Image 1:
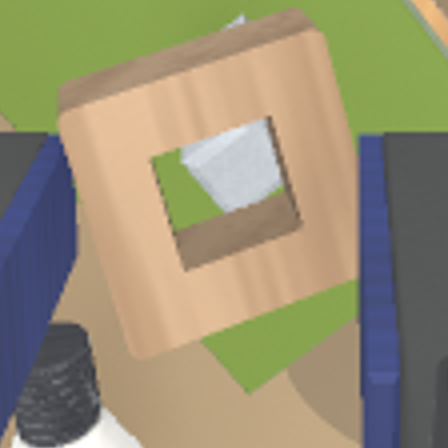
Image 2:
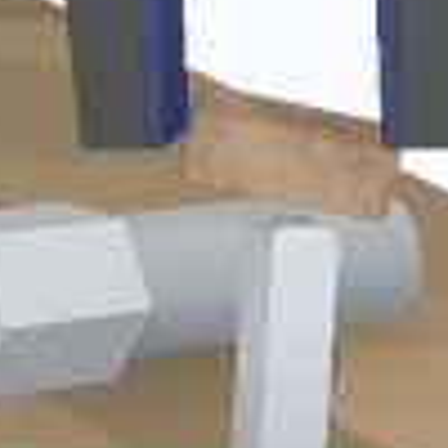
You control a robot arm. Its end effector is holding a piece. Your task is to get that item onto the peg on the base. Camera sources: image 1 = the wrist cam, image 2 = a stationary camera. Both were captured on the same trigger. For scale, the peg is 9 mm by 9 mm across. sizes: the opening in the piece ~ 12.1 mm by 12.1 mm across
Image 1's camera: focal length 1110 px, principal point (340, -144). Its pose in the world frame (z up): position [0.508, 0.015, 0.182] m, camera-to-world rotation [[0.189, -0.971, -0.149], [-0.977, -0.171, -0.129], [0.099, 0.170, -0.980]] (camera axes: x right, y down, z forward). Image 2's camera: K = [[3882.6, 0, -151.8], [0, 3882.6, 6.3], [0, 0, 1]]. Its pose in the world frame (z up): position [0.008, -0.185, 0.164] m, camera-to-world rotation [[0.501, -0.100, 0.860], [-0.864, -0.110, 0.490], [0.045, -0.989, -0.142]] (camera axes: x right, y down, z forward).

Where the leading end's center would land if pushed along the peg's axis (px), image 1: (215, 143)

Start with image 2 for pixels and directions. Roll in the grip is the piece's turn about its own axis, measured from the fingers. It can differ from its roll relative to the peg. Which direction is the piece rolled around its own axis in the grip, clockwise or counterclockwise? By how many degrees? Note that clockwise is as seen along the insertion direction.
Counterclockwise, 15°
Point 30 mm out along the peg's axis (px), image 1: (244, 339)
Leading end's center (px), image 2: (280, 185)
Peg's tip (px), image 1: (240, 172)

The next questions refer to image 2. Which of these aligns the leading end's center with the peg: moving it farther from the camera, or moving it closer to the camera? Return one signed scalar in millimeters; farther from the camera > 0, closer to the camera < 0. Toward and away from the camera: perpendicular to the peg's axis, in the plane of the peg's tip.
-3.9
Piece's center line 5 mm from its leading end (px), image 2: (289, 147)

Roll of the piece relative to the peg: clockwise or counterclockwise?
Clockwise

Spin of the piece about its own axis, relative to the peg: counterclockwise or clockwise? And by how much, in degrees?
Clockwise, 22°
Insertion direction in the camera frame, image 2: [-0.05, 0.99, 0.14]
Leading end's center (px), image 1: (215, 159)
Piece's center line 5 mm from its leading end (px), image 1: (221, 177)
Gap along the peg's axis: 3.8 mm
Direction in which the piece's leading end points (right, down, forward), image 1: [-0.25, -0.11, 0.96]
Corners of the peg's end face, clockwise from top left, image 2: (258, 216), (305, 215), (326, 226), (279, 227)
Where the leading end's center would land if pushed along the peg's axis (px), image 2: (278, 214)
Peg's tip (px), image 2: (292, 221)

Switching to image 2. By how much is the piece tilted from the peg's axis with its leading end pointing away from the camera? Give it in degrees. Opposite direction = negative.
-1

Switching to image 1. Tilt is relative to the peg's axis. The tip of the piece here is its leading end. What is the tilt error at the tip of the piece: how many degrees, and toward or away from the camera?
3° away from the camera

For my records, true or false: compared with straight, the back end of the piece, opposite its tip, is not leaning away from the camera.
True

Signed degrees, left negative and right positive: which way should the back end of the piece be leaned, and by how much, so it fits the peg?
-8°
